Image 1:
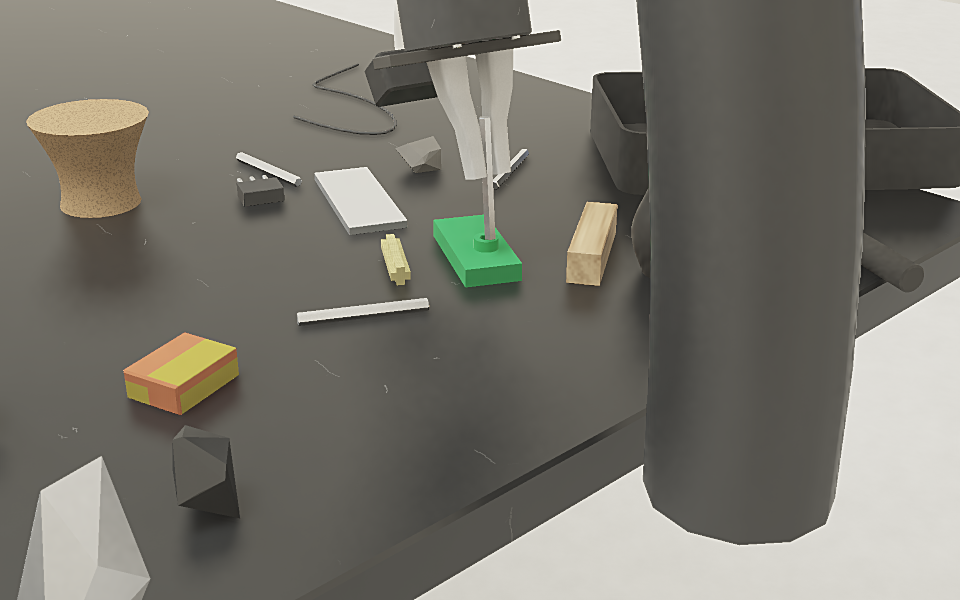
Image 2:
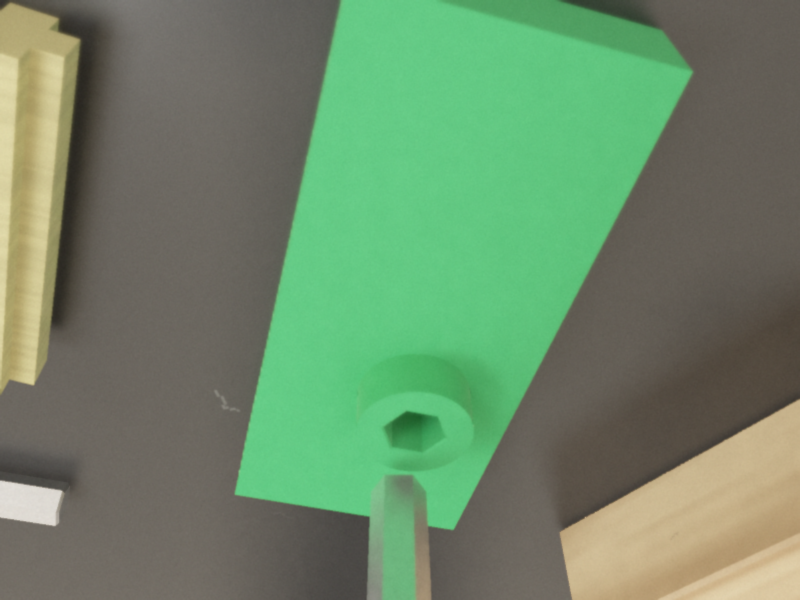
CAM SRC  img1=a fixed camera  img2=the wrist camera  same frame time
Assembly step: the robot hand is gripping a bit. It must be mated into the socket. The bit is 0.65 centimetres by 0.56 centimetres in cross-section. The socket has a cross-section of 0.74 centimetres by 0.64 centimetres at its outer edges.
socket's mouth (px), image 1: [486, 237]
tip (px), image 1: [490, 238]
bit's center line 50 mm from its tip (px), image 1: [485, 147]
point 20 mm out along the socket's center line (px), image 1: [486, 202]
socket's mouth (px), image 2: [414, 433]
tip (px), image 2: [398, 489]
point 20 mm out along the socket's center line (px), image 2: [418, 595]
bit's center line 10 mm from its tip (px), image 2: [398, 559]
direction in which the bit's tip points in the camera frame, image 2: [0.00, -0.54, 0.84]
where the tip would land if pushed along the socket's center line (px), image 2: [398, 473]
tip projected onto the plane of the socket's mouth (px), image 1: [490, 242]
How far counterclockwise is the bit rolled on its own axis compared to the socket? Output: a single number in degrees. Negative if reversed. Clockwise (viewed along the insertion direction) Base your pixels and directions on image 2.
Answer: 15.1
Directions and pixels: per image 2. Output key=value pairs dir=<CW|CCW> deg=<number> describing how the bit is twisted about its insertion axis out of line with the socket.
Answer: dir=CCW deg=15.1
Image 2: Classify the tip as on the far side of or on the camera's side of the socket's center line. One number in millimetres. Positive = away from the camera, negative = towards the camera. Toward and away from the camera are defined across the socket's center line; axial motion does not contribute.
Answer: 7
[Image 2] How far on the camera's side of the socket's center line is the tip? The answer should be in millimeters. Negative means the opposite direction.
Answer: -7
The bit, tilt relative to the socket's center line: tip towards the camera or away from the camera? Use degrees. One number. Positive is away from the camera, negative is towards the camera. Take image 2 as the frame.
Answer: 6.0
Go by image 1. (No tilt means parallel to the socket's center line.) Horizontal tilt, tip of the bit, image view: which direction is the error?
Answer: Right
